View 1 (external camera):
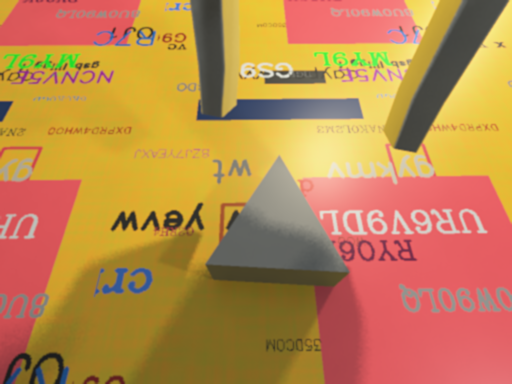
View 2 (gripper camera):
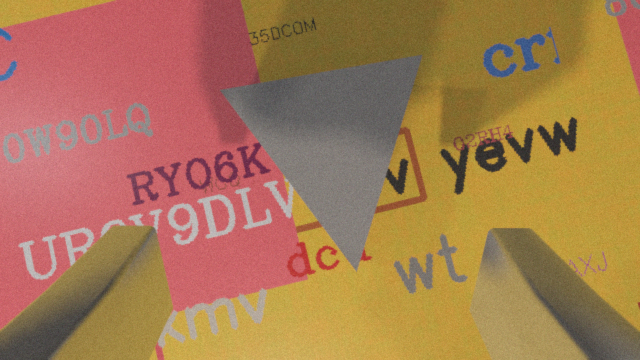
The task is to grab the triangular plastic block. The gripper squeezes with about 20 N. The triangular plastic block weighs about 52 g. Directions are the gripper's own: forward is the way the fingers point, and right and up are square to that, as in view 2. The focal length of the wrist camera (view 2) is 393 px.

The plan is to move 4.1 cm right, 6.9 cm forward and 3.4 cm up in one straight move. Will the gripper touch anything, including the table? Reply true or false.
true

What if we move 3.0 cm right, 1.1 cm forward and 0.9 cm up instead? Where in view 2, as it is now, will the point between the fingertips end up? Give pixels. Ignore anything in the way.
(450, 213)

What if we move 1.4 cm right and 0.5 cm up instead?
(386, 254)

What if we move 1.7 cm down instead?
(321, 327)

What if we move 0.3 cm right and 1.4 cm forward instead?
(332, 236)

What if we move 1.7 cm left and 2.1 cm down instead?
(252, 339)

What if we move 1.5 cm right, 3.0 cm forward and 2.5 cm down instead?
(368, 270)

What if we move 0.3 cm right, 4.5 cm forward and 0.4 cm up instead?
(331, 167)
